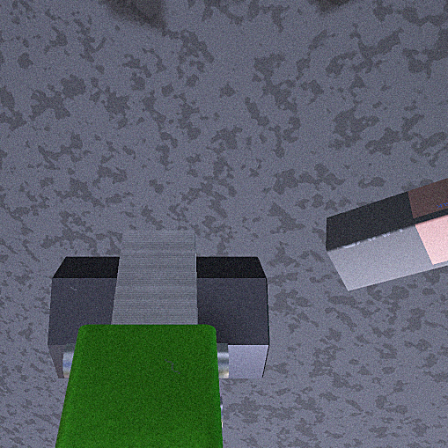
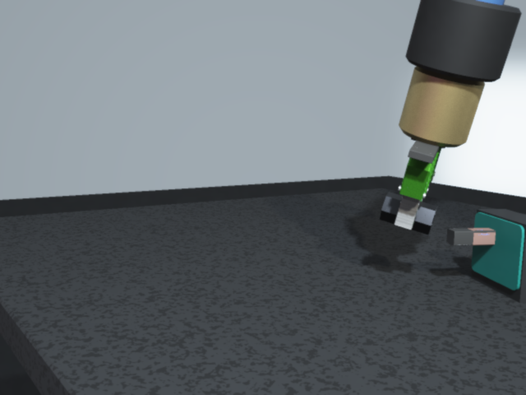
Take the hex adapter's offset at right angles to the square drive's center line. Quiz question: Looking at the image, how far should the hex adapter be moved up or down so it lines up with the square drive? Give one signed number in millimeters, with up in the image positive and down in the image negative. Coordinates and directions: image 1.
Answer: +8.6 mm

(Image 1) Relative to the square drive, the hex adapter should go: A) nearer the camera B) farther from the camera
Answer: B

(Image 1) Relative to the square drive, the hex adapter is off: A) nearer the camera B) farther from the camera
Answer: A

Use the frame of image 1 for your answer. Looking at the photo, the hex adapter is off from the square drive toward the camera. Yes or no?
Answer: Yes

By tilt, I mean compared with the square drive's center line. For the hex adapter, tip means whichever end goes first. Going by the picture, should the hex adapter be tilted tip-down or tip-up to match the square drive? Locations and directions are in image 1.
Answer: tip-up

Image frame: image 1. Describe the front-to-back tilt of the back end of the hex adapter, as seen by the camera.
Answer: Leaning toward the camera

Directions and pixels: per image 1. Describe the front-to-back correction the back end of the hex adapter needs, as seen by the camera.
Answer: Leaning away from the camera
